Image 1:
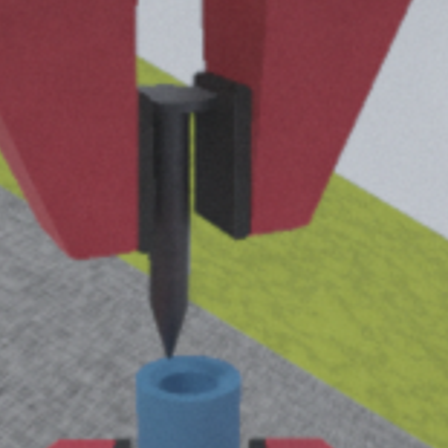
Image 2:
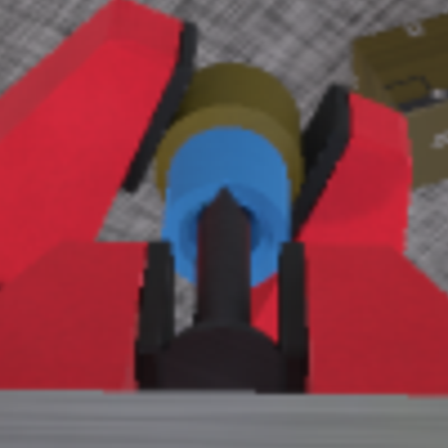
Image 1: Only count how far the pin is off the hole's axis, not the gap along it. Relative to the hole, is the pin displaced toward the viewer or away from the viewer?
Away from the viewer

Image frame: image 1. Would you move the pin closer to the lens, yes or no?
Yes

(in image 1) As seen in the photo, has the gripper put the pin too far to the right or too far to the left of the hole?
It has put it too far to the left.

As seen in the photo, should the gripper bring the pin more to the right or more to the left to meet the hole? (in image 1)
It should bring it more to the right.
